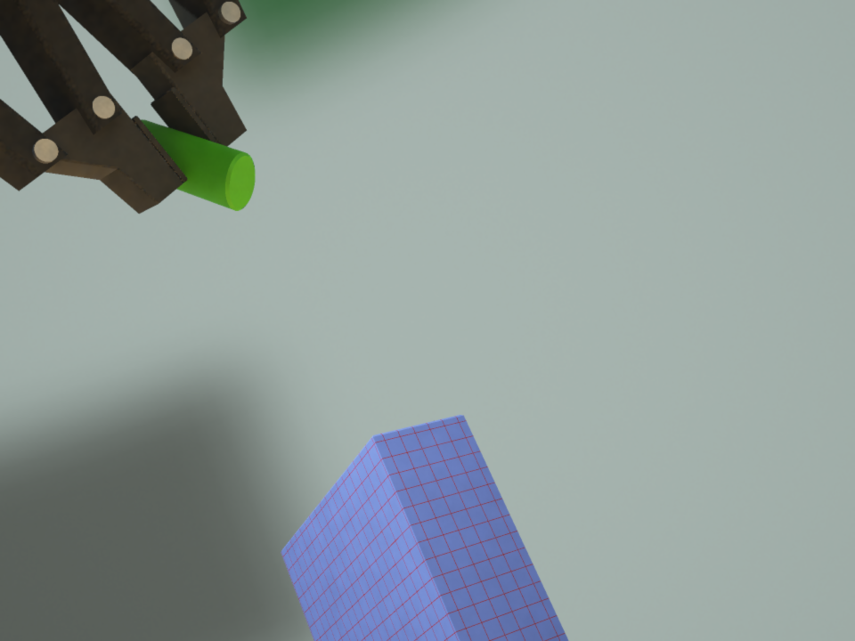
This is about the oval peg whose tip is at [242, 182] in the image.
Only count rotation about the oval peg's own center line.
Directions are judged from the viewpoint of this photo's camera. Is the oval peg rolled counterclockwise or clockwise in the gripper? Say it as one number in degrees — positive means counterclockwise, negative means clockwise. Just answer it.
-31
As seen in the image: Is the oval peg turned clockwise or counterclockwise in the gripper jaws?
clockwise
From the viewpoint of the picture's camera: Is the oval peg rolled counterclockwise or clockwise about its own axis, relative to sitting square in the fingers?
clockwise
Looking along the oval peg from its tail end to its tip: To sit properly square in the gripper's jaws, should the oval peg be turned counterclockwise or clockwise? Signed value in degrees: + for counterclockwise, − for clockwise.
-31
